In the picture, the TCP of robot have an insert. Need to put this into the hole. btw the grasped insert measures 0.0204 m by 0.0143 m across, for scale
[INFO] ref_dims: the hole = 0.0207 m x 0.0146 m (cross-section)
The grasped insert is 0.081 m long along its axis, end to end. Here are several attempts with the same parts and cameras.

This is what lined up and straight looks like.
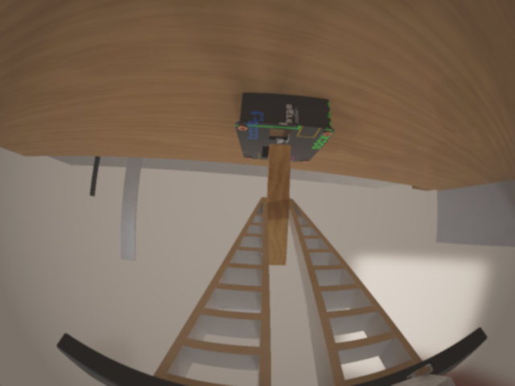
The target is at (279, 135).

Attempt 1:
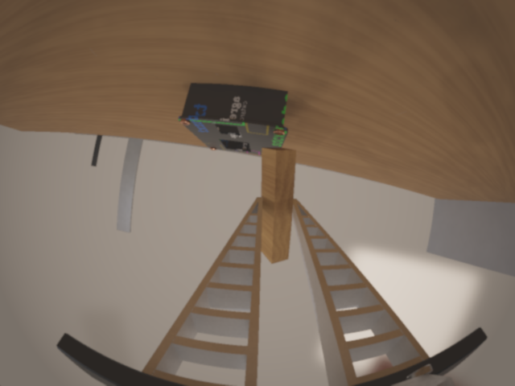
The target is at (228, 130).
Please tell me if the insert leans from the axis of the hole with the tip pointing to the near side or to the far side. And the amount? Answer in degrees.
near side, 17 deg
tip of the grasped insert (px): (278, 148)
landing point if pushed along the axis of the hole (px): (279, 137)

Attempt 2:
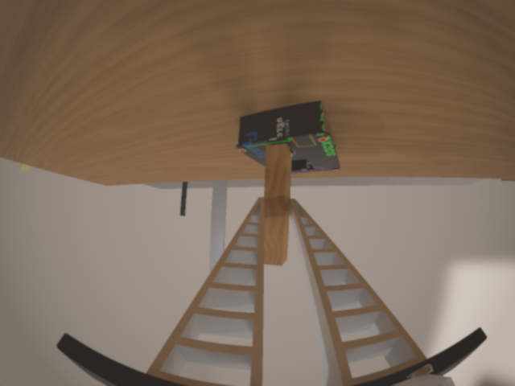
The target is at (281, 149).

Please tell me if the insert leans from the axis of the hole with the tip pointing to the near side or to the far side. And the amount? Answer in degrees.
near side, 3 deg
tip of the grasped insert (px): (279, 149)
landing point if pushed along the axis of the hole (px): (279, 147)

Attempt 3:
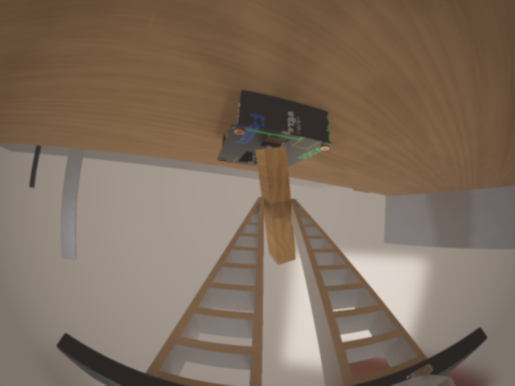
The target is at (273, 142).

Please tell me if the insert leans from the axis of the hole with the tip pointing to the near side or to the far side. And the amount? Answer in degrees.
near side, 19 deg
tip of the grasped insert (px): (269, 148)
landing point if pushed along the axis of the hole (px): (269, 141)

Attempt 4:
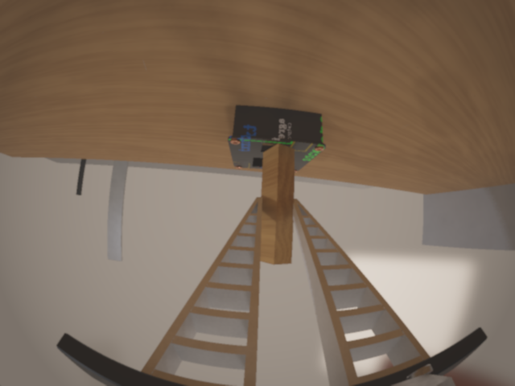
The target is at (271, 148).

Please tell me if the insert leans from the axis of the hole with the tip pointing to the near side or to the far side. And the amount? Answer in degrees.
far side, 6 deg
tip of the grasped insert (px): (278, 150)
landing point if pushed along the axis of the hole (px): (278, 148)

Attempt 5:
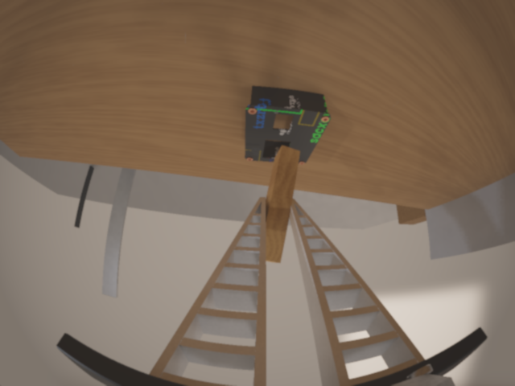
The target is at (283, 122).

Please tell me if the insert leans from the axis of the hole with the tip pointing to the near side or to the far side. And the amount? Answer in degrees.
far side, 2 deg
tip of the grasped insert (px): (286, 154)
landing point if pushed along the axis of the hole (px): (285, 124)
